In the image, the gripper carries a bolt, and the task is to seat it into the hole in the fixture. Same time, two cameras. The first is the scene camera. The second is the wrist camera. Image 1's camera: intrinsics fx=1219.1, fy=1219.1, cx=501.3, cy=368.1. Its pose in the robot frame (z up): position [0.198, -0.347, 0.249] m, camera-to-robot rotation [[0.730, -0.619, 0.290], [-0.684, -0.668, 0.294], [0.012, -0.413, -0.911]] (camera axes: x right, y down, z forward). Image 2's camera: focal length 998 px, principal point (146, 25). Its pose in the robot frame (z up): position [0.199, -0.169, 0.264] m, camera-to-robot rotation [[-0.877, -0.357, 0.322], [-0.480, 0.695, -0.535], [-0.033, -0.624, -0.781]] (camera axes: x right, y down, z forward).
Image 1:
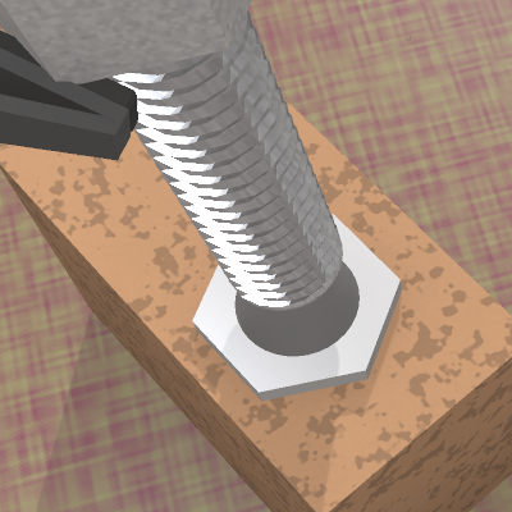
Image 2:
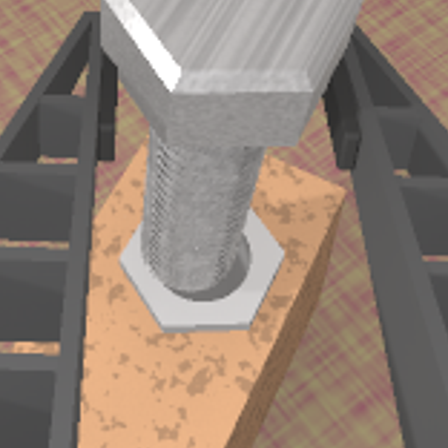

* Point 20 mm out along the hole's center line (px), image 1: (279, 240)
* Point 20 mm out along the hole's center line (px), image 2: (202, 210)
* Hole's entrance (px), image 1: (297, 300)
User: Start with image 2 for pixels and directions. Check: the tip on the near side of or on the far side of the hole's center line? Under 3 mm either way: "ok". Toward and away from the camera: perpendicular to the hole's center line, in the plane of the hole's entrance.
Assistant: ok
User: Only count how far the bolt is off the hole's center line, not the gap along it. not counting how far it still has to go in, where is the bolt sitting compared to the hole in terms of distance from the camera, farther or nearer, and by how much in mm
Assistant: nearer, 2.2 mm
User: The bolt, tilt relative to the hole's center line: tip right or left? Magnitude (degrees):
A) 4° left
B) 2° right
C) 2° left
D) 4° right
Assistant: A
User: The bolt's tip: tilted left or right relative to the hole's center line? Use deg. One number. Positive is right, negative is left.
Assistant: -4
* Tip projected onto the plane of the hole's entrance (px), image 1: (292, 282)
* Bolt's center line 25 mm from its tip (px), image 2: (197, 195)
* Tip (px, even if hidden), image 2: (188, 247)
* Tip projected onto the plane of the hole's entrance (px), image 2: (188, 264)
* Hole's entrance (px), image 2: (201, 255)
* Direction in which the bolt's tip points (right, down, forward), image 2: [-0.04, 0.57, 0.82]
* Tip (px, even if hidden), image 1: (285, 259)
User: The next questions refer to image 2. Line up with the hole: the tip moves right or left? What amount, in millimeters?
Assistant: Right, 2.9 mm
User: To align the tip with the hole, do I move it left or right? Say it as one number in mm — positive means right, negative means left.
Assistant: +2.9
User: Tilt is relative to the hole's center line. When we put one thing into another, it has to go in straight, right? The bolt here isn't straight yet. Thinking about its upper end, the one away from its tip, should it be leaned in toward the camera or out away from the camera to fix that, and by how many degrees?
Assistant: Out away from the camera, 3 degrees.
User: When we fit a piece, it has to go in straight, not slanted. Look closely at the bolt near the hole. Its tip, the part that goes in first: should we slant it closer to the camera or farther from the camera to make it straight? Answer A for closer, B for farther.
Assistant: A
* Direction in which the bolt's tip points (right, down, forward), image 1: [0.07, 0.37, 0.93]
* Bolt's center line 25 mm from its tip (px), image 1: (245, 181)
